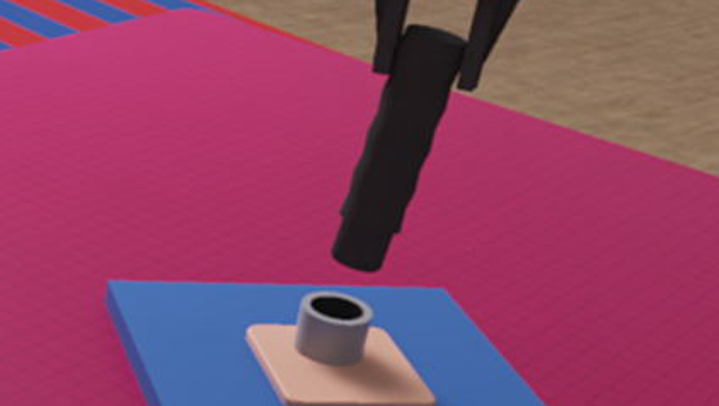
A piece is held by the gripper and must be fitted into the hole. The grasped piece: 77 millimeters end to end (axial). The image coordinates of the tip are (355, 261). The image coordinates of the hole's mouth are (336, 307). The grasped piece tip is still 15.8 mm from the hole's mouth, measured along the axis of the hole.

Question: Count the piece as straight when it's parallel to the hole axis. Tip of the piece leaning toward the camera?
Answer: Yes
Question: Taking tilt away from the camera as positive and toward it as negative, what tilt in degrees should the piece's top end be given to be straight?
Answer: -3°
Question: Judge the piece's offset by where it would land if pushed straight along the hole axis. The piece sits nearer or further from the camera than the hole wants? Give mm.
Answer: Further, 3.9 mm.
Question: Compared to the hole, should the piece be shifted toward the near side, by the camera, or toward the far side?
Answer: Toward the near side, 3.9 mm.
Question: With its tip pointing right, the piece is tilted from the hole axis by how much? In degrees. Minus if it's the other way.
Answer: -7
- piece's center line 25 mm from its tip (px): (380, 190)
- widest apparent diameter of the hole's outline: 55 px
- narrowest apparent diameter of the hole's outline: 23 px
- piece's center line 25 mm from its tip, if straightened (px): (371, 189)
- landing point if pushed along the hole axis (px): (345, 304)
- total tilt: 7°
